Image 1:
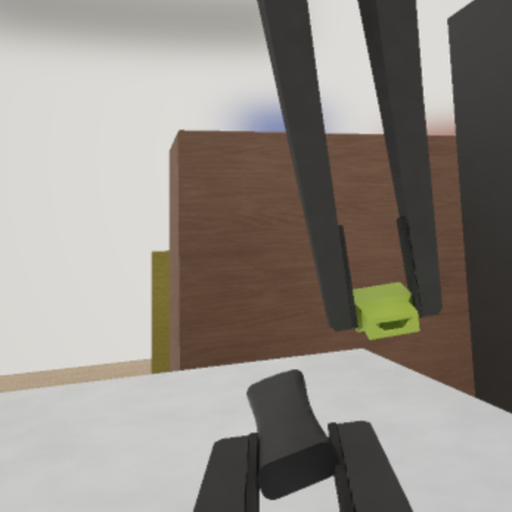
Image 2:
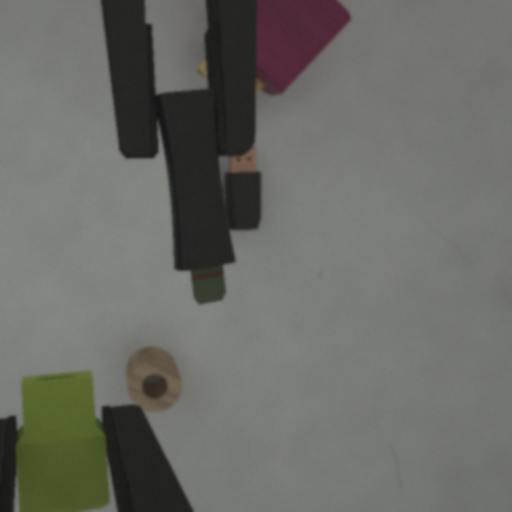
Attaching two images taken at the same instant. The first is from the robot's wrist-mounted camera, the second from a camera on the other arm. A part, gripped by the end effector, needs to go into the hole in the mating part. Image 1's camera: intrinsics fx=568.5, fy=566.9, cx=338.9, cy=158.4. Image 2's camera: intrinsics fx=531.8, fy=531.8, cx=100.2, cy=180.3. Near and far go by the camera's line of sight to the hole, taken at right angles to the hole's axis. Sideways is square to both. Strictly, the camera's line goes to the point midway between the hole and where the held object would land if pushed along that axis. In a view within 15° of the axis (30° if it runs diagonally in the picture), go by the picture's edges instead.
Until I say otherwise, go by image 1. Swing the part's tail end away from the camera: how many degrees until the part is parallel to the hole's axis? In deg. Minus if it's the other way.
4

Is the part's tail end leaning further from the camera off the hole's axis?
No

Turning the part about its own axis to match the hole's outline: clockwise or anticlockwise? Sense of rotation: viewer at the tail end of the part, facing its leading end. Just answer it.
Clockwise

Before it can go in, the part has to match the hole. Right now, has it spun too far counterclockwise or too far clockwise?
counterclockwise
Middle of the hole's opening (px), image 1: [393, 325]
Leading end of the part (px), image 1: [273, 377]
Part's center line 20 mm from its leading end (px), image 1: [282, 410]
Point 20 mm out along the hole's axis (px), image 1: [416, 356]
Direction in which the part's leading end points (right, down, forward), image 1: [-0.21, 0.04, 0.98]
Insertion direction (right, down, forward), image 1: [-0.16, -0.06, 0.99]
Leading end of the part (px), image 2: [209, 302]
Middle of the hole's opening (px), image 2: [57, 377]
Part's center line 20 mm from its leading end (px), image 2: [198, 207]
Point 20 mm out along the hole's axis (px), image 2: [50, 273]
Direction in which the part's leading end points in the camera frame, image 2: [0.12, 0.99, 0.00]
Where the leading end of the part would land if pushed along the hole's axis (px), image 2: [214, 357]
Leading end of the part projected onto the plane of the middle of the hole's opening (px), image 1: [271, 358]

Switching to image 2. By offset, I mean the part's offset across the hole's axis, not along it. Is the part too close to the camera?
No.

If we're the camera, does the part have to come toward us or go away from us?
toward us
